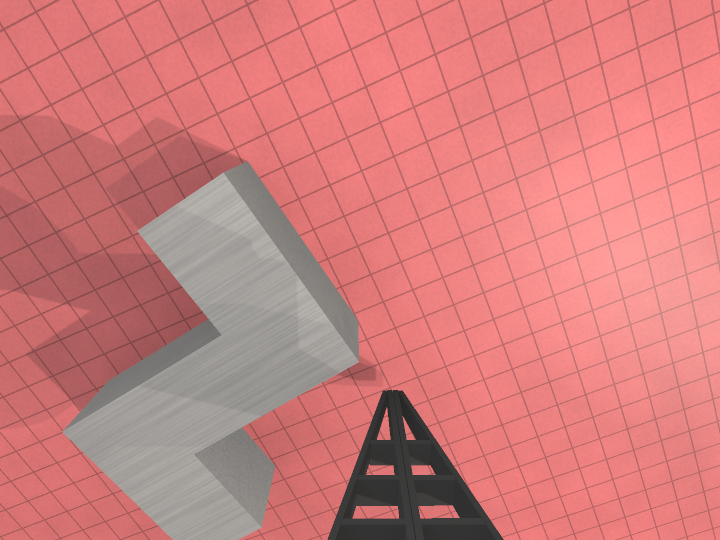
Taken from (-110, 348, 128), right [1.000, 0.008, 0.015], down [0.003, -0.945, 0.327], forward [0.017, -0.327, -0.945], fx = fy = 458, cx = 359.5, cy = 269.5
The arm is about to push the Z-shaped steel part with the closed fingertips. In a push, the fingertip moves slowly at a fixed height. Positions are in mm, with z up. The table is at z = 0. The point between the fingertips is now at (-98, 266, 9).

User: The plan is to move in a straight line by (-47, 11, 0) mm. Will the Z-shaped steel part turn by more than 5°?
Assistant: Yes.

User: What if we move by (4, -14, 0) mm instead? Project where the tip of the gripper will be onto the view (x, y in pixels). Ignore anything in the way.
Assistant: (402, 437)

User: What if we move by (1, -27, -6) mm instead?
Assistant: (390, 455)

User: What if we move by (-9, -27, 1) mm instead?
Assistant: (362, 469)

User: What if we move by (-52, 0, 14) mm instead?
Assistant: (207, 429)
